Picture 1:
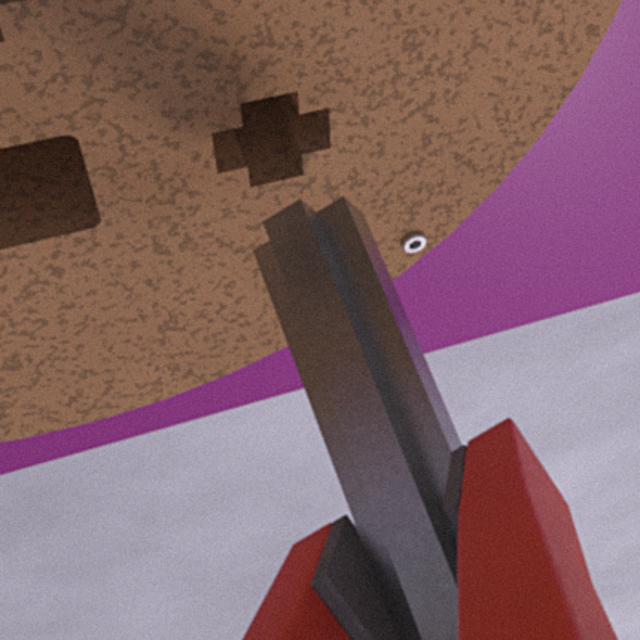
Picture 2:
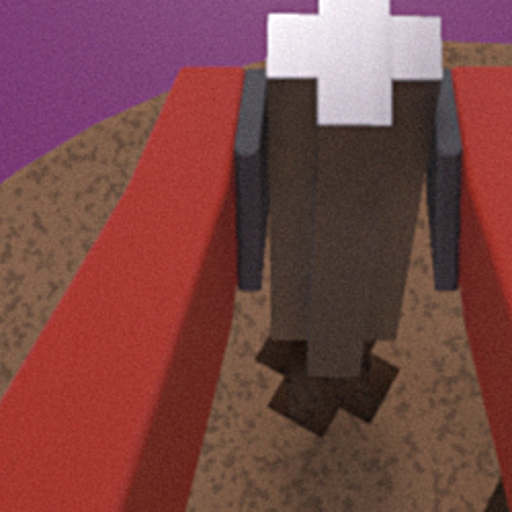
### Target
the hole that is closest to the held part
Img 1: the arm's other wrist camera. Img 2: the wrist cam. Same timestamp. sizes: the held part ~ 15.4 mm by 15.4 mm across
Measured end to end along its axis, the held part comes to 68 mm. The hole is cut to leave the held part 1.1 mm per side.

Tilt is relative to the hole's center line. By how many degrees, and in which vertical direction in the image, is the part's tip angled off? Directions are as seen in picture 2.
4° down
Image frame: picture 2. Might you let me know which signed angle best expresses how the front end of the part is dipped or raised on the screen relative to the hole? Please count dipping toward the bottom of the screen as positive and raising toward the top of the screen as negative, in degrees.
+4°
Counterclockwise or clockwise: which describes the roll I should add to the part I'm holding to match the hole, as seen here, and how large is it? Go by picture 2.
Clockwise, 29°.
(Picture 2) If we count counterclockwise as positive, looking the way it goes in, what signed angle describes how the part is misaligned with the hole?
29°
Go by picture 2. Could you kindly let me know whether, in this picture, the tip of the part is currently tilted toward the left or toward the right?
The tip is tilted toward the left.
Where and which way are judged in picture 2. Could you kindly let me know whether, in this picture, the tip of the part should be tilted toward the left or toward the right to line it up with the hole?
The tip should be tilted toward the right.
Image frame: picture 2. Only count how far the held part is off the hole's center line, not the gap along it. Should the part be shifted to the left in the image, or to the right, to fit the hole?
It should be shifted to the left.
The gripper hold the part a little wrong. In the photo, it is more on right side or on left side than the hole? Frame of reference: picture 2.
Right side
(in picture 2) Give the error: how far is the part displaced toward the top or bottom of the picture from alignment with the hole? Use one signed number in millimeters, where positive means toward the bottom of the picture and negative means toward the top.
-2 mm
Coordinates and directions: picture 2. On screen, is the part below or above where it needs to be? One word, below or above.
above
